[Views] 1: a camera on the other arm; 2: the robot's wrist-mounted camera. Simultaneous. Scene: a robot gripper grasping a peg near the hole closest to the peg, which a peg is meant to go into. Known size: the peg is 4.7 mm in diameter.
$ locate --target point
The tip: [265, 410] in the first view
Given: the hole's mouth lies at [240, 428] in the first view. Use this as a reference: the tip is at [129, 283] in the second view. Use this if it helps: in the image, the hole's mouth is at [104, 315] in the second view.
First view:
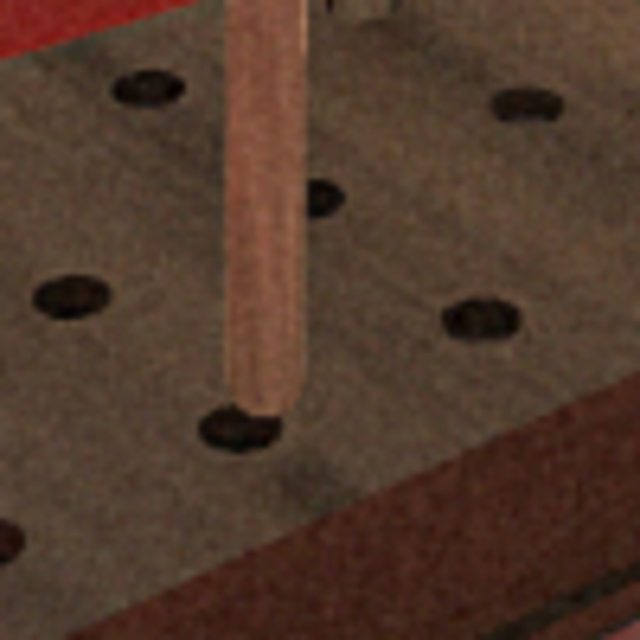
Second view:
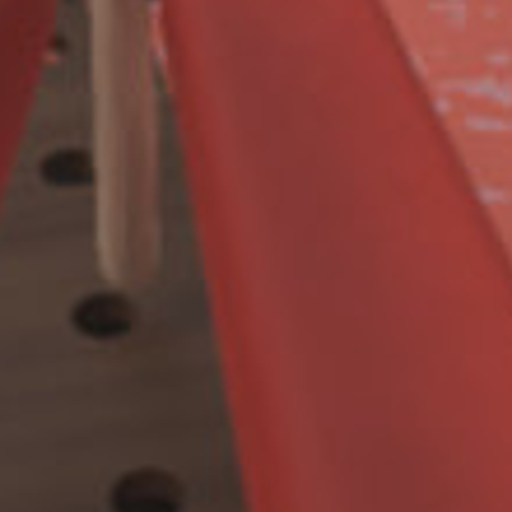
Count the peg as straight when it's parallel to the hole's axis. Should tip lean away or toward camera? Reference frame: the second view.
away

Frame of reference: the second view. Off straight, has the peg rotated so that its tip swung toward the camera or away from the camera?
Toward the camera

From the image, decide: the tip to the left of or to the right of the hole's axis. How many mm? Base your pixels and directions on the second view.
2.1 mm right

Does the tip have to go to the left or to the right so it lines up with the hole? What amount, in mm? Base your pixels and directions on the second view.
2.1 mm left
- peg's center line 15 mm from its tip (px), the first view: [265, 209]
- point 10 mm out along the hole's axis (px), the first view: [233, 297]
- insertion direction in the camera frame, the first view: [0.06, 0.86, 0.51]
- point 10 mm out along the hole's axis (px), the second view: [99, 215]
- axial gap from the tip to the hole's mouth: 2.4 mm
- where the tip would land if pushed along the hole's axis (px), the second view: [130, 307]
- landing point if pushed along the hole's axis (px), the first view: [266, 440]
